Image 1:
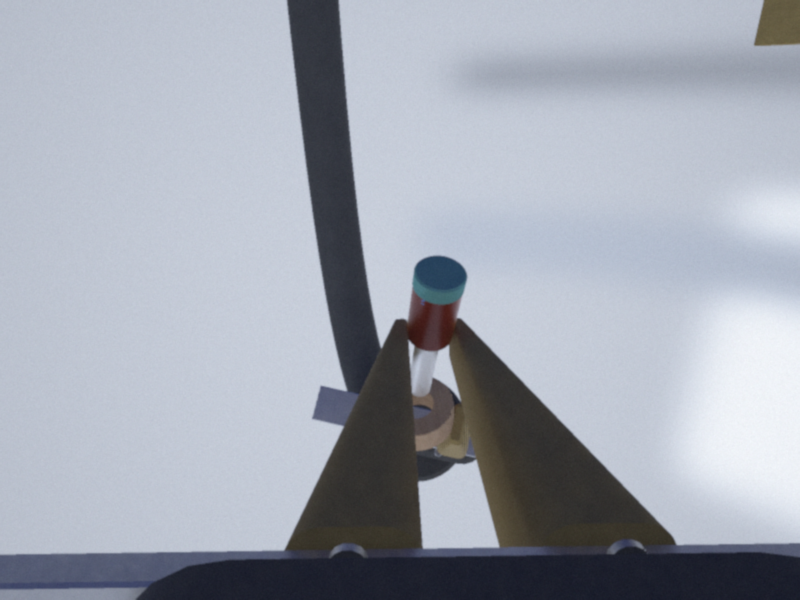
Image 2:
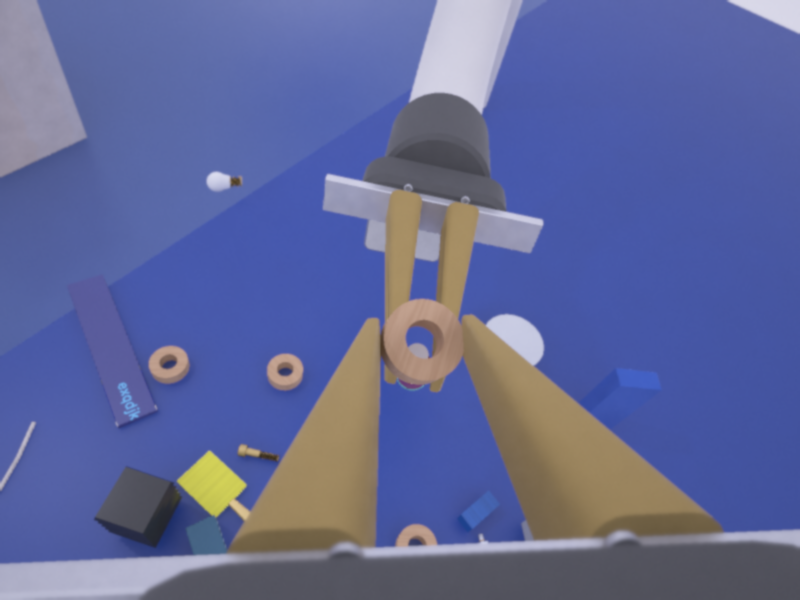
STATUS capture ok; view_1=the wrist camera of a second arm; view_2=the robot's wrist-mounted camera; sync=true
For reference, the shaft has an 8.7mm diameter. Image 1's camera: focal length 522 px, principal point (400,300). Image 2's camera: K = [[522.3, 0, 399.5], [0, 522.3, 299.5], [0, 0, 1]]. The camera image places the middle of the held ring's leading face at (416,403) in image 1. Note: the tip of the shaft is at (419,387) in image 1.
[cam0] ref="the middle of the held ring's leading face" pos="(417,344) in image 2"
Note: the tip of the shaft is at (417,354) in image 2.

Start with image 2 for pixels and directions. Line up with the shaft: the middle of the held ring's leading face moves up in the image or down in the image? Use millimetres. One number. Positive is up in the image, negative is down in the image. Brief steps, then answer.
Leading end at (417,344), shaft at (417,354)
Gap along the axis ≈ 8.0 mm
Pushed straight on, it lands at (417,348)
Its miss has a component of 6.1 px up in the image
Scale that way ≈ 2.58 px/mm
Offset = 6.1 / 2.58 = 2.4 mm
So: -2.4

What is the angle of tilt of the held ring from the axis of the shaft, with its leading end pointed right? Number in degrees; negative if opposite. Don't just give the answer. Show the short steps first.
Leading end at (417,344)
10 mm back along its center line: (424,339)
If it were straight, that would be at (419,339)
The difference has a component of 5.7 px right
At about 2.84 px/mm, that's 5.7 / 2.84 = 2.0 mm
Its back end leans asin(2.0 / 10) = 12° that way, so its leading end points left
So: -12

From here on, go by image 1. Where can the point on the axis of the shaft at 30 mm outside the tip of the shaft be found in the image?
(411,427)

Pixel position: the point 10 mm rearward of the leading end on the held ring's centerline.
(418,418)

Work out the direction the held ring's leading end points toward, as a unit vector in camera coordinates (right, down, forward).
[-0.11, -0.73, -0.67]

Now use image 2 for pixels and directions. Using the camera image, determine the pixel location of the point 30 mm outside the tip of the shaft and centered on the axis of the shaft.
(420,340)

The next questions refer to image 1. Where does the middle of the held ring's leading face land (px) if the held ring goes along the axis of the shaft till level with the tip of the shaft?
(418,392)

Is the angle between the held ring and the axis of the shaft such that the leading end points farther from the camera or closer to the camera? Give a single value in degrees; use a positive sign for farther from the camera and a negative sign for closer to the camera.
+2
